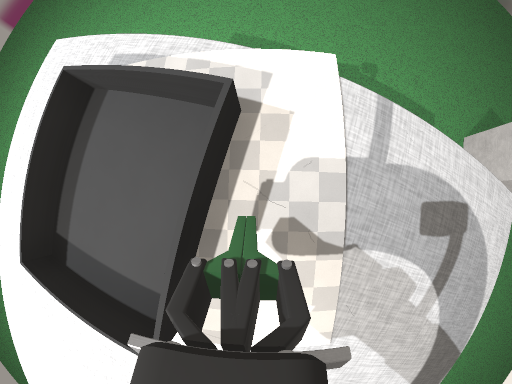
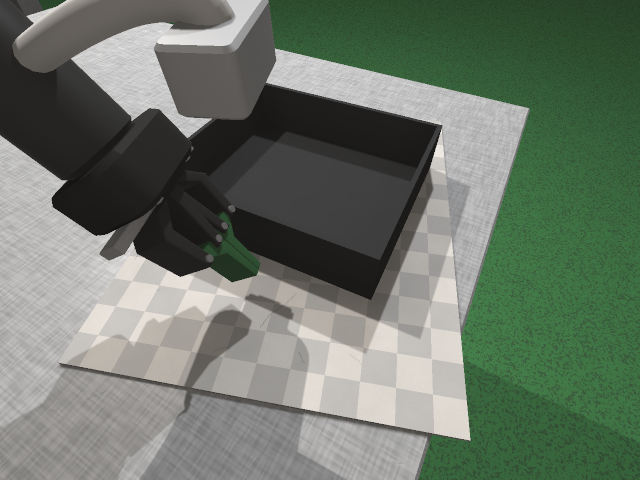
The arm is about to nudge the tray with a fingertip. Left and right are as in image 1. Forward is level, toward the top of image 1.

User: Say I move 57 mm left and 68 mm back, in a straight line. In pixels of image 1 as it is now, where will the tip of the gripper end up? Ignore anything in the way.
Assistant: (170, 318)

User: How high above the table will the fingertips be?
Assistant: 26 mm

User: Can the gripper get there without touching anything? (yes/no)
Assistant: no
